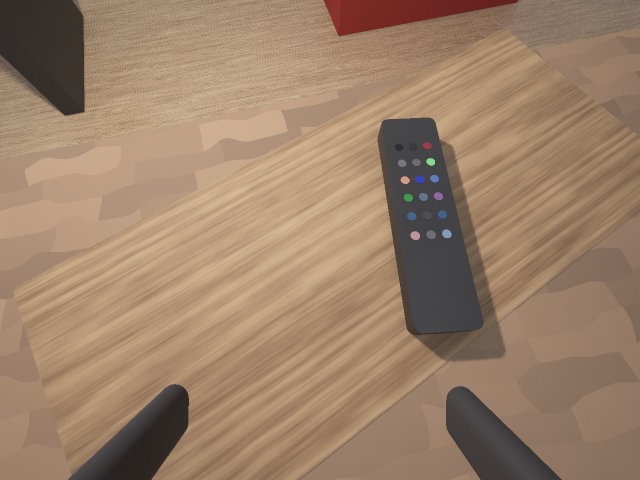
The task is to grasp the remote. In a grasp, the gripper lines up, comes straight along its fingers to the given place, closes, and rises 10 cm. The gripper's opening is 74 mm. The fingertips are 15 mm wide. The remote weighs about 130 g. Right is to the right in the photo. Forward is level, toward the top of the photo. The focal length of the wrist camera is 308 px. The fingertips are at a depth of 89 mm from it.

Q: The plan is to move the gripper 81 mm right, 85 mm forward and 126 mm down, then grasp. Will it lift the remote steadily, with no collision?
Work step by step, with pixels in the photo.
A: Open fingertips: [375, 257] and [471, 258]
Their height above the table: 7 mm
Way in: clear.
The fingers overlap it by 15 mm from their tips.
Width at the pads: 48 mm
Once gripped, the pads press on it head-on.
Weight: about 130 g
Center of mass: [422, 216]
The pads can hold that.
Answer: Yes

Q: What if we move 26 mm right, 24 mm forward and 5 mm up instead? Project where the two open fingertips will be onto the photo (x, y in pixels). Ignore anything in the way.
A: [279, 321] and [526, 323]

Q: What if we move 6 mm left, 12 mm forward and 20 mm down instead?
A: [200, 363] and [404, 364]
